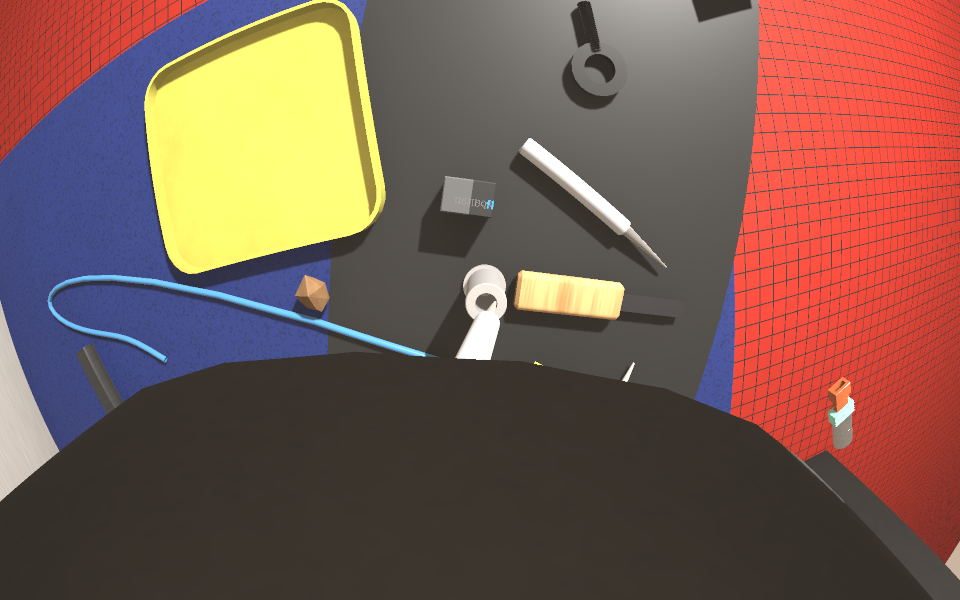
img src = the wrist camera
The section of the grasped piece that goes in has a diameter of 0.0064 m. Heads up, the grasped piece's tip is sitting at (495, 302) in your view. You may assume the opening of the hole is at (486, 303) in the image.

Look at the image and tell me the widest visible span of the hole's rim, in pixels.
22 px

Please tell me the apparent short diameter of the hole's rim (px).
21 px

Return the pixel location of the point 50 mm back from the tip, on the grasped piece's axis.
(482, 334)

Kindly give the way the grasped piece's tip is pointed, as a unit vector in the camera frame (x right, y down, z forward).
[0.12, -0.22, 0.97]

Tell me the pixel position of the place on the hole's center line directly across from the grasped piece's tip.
(486, 304)

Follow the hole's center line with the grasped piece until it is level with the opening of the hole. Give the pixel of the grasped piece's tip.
(495, 302)

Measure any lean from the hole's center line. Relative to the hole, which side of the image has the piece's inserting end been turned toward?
Right

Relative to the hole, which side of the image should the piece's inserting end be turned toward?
Left

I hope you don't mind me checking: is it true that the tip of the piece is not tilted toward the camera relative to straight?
Yes

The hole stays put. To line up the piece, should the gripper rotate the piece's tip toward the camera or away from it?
Rotate the tip 3° toward the camera.

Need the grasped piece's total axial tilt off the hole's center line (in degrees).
8°
